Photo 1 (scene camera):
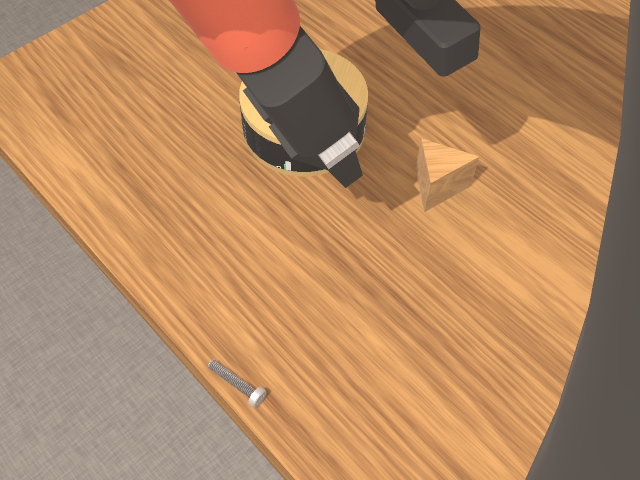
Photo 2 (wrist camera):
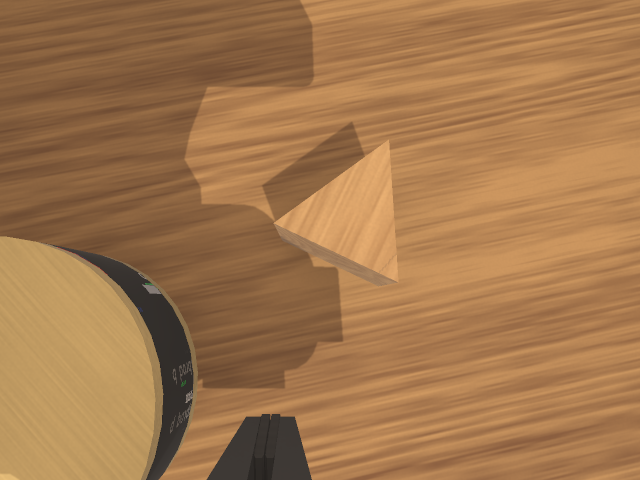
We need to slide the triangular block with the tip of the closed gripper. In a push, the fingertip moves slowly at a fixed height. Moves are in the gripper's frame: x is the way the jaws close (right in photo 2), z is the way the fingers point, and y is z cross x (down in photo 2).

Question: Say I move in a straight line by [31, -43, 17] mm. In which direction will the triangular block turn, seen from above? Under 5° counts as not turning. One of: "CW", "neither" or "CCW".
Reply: CCW
